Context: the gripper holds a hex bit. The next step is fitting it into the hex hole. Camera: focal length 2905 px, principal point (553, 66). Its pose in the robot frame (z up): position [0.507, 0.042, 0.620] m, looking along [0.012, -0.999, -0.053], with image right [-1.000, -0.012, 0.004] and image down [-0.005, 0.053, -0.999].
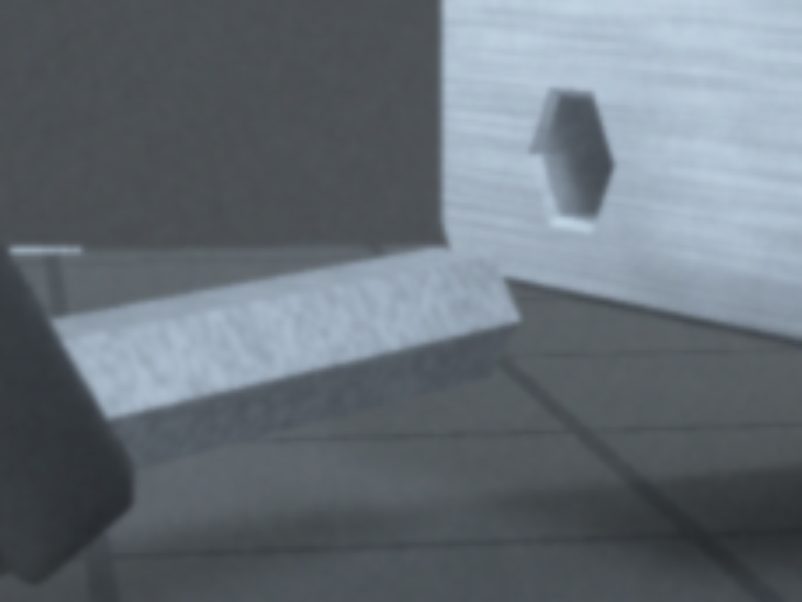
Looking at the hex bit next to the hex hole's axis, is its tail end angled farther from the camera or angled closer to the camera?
Closer
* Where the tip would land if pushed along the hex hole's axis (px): (566, 303)
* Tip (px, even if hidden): (466, 311)
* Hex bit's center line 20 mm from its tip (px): (291, 350)
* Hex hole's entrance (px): (570, 159)

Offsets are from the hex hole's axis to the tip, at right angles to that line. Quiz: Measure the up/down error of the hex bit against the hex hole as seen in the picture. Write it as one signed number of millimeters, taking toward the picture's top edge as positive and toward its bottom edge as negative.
-10.0 mm

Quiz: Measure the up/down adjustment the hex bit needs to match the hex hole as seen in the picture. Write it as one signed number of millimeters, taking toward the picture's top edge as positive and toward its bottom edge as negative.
+10.0 mm

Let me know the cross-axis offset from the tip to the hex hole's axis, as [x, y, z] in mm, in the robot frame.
[-0.2, 0.3, 10.2]

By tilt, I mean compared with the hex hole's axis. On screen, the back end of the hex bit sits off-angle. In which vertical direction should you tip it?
Up

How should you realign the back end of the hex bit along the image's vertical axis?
Tilt it up
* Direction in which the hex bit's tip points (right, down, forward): [0.52, -0.05, 0.85]

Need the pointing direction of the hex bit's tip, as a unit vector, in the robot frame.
[-0.51, -0.86, 0.01]

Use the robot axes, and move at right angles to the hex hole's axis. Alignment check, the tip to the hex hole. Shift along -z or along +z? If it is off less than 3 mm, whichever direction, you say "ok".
+z

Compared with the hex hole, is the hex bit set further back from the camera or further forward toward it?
Further back

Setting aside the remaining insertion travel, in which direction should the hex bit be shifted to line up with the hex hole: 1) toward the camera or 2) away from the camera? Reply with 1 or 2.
1
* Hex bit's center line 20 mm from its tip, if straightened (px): (200, 332)
